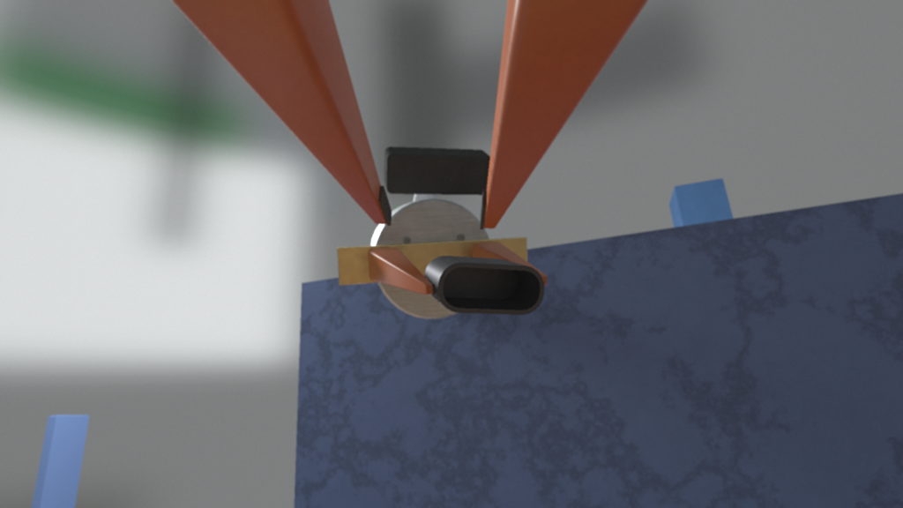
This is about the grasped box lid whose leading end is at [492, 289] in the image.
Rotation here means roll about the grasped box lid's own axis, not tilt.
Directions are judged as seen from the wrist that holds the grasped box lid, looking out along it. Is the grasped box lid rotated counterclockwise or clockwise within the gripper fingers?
Counterclockwise
